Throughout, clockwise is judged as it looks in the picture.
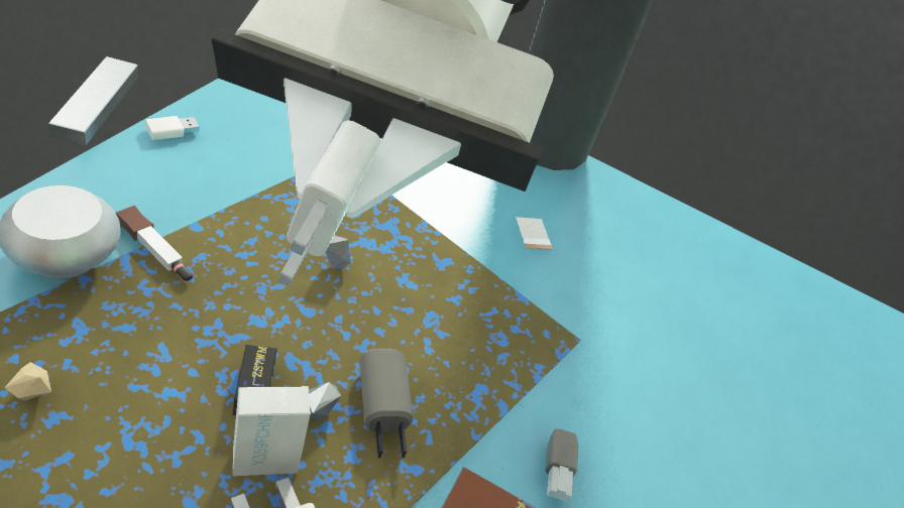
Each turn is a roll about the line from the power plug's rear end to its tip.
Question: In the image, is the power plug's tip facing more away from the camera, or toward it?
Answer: toward

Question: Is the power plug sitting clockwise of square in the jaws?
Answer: yes
